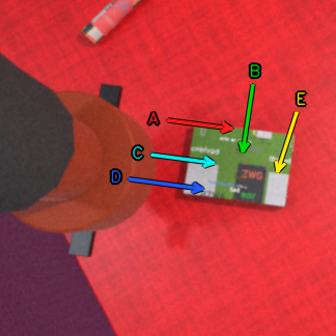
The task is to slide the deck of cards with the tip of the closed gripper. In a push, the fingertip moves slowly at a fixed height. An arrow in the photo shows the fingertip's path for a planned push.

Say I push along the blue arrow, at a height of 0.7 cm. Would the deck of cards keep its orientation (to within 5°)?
No.
